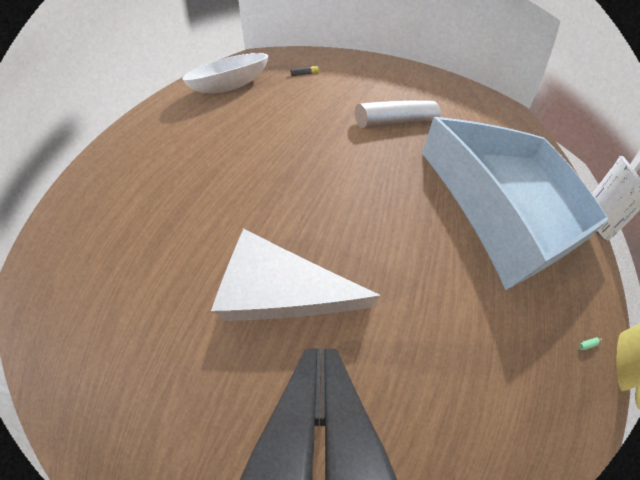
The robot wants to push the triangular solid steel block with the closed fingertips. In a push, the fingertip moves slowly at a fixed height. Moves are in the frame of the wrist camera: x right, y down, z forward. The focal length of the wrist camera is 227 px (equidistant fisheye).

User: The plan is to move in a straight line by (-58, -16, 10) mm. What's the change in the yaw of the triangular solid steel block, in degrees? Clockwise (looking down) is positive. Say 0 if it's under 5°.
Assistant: 9

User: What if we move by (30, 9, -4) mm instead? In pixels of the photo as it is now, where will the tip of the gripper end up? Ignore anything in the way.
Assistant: (384, 368)
